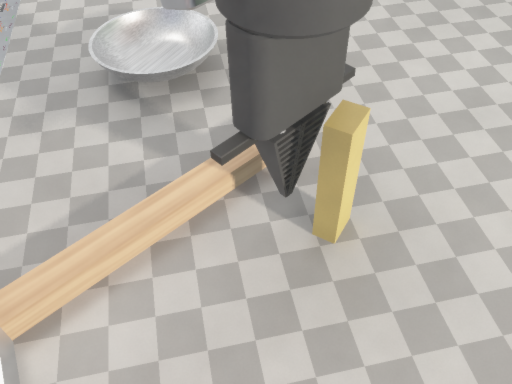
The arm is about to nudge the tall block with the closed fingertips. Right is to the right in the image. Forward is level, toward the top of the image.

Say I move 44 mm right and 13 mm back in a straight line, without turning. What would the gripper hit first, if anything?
The tall block
